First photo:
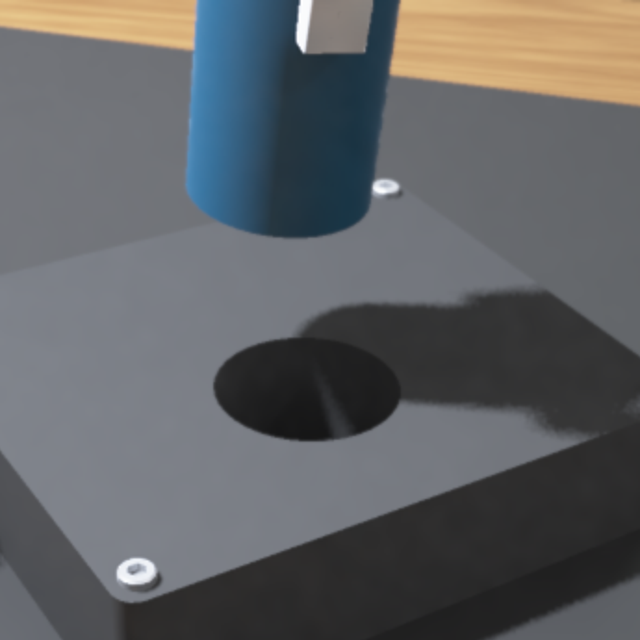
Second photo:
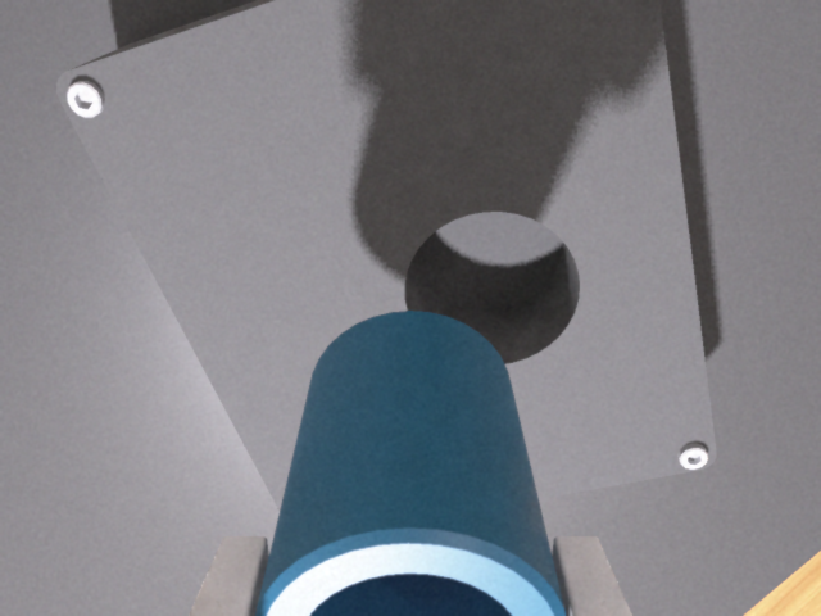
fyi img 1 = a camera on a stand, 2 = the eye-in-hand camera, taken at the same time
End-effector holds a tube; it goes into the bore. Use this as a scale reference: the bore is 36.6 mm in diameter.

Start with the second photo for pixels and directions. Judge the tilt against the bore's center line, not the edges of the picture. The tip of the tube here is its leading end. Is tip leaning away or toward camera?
away
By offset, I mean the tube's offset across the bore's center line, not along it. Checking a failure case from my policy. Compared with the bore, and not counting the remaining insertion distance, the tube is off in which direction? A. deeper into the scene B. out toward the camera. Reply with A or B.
A
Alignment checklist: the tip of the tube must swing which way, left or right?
right
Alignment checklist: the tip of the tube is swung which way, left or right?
left
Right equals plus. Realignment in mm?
15 mm
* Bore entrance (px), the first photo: [307, 387]
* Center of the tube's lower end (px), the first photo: [278, 190]
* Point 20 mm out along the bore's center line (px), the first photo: [311, 296]
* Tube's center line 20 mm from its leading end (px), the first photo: [289, 89]
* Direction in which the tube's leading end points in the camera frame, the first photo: [-0.11, 0.74, 0.66]
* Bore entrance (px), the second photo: [491, 293]
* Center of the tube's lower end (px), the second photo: [410, 401]
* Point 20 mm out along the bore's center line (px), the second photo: [496, 344]
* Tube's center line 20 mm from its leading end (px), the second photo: [410, 479]
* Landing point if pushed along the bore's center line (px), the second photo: [418, 303]
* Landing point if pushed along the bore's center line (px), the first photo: [274, 347]
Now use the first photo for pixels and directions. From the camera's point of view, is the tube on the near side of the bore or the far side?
The far side.
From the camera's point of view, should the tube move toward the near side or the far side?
Toward the near side.
